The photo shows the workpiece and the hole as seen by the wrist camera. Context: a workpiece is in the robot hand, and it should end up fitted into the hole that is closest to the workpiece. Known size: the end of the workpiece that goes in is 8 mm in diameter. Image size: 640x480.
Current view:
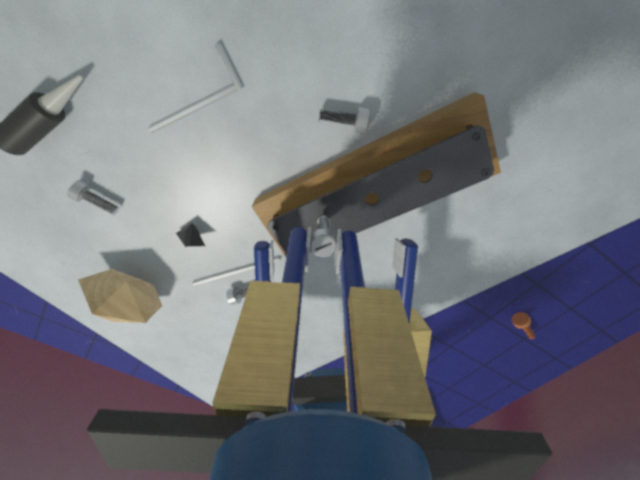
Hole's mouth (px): [323, 220]
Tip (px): [323, 220]
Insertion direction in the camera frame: [0.02, -0.53, 0.85]
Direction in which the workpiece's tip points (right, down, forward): [0.02, -0.53, 0.85]
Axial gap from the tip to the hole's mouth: 6 mm
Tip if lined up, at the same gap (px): [323, 224]
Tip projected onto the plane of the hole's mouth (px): [323, 216]

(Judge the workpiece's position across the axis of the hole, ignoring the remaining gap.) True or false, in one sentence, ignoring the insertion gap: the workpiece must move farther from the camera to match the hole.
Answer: True, it must move farther from the camera.

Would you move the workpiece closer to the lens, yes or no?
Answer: No

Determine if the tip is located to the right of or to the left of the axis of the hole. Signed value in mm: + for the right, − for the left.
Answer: 0
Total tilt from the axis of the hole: 0°
